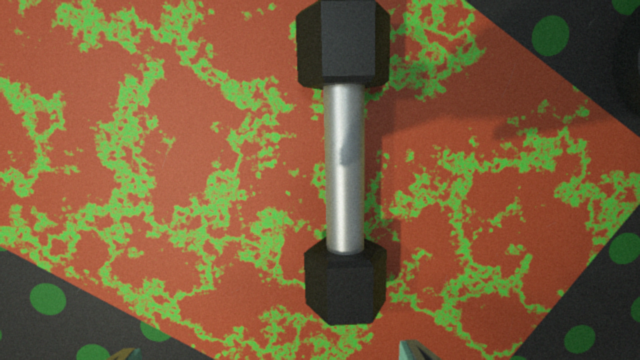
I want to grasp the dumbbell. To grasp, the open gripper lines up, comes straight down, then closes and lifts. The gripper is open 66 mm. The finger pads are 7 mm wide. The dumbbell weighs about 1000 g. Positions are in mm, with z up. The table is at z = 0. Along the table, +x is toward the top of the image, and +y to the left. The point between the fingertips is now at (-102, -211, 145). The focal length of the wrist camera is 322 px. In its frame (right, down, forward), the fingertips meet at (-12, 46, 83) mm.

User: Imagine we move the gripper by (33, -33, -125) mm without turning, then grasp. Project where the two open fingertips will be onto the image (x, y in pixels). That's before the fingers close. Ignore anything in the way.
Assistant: (292, 165) and (398, 164)

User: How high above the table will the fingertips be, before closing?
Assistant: 20 mm

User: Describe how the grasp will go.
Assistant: It's held firmly, and lifts cleanly.

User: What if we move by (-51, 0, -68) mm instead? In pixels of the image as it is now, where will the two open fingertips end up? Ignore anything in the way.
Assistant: (222, 351) and (356, 346)

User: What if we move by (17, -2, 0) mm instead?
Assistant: (145, 299) and (410, 292)

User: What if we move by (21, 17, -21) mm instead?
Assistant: (114, 250) and (329, 245)
